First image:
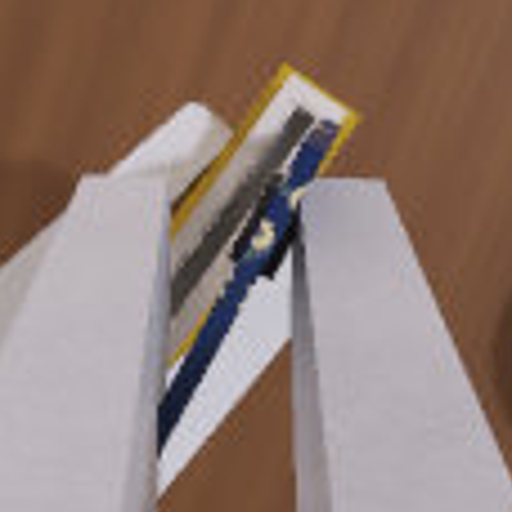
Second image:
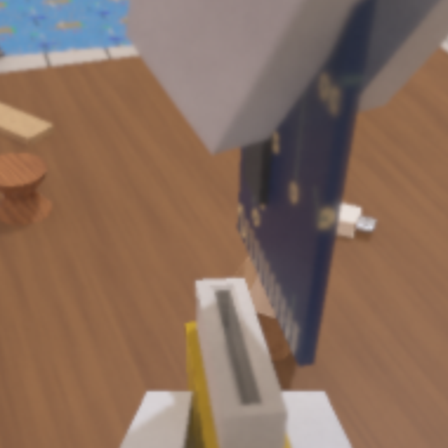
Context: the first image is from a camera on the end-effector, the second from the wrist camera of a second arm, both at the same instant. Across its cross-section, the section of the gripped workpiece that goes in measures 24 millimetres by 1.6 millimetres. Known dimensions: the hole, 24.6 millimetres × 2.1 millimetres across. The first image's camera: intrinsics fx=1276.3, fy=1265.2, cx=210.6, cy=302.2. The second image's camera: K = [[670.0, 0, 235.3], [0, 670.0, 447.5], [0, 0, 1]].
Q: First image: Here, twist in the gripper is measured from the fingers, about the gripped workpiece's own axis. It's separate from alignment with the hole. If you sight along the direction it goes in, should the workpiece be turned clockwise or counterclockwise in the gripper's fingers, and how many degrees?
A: Counterclockwise, 27 degrees
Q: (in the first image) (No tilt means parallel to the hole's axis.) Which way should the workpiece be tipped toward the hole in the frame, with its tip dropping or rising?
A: dropping
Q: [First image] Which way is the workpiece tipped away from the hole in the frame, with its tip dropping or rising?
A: rising
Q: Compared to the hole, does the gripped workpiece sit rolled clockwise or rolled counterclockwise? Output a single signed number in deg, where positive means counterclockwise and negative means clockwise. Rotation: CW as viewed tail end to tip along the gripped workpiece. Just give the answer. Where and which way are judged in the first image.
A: 7
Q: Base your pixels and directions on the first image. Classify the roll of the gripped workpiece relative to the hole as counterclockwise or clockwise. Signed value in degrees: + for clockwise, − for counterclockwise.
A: -7
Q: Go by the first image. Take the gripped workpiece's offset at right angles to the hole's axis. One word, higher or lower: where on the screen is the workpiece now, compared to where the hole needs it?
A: lower
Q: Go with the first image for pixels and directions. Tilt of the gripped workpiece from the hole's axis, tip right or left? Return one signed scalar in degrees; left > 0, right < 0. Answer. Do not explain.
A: -7
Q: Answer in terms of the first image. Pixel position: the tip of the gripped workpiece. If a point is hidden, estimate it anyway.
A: (268, 239)
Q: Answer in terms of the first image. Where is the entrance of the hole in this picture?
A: (231, 217)
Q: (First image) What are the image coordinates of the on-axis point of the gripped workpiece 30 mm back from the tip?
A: (234, 296)
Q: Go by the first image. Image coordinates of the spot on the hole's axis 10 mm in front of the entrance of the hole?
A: (232, 213)
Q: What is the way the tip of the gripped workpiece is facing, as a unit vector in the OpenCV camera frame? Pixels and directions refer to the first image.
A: [0.12, -0.18, 0.98]
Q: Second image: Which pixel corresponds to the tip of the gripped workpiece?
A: (271, 291)
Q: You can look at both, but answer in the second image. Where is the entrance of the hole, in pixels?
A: (235, 337)
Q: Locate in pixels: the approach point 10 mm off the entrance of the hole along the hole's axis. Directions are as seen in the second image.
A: (237, 255)
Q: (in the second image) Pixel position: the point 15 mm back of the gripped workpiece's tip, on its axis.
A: (283, 161)
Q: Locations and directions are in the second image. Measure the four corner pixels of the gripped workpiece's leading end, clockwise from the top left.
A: (237, 230), (250, 229), (313, 365), (298, 368)
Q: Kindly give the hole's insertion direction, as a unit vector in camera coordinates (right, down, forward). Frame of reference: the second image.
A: [-0.02, 0.75, 0.66]
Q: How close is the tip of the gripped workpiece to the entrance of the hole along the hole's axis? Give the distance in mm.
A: 5.5 mm
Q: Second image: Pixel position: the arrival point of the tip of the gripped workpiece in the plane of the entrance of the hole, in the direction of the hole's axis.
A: (269, 335)
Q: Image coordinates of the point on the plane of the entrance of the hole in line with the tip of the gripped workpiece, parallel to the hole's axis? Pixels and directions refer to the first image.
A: (265, 240)
